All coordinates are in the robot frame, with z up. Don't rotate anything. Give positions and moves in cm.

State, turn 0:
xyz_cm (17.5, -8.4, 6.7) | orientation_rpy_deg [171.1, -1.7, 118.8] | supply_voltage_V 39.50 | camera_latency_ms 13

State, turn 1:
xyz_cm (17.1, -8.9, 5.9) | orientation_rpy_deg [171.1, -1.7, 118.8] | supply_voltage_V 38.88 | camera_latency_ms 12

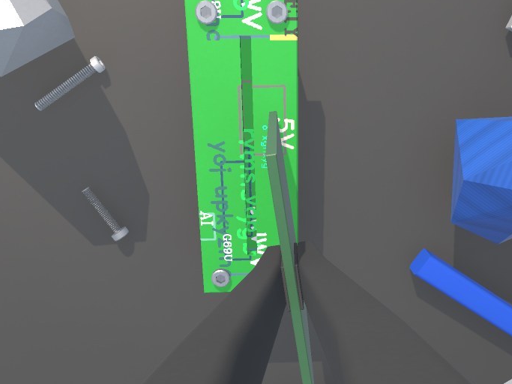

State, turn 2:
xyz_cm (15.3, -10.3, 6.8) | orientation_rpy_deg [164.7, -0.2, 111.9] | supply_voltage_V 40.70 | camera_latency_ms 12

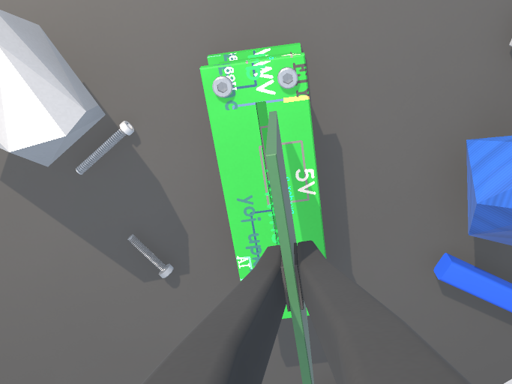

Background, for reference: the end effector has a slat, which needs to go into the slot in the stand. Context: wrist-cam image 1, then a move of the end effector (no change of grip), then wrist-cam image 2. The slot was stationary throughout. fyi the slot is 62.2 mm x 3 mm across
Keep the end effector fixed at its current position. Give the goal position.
(15.3, -10.3, 6.8)

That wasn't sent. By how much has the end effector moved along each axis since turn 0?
(-2.2, -1.9, 0.1)
